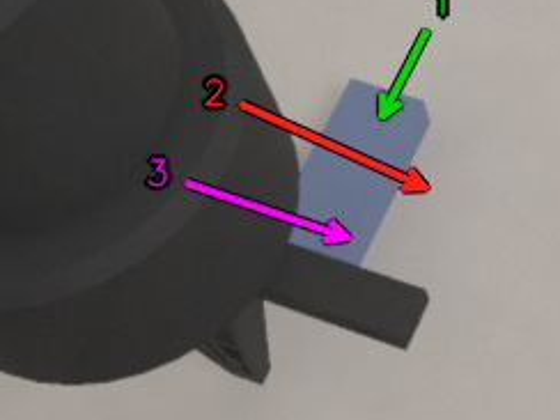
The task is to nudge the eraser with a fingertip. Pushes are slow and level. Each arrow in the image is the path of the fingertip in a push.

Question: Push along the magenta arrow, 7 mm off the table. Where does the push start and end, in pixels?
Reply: From (188, 183) to (346, 237)

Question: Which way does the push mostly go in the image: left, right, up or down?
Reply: right

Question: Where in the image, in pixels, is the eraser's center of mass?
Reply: (347, 184)

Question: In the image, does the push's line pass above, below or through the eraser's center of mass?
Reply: Below it

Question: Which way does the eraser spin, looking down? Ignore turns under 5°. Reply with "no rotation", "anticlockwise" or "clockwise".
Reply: anticlockwise
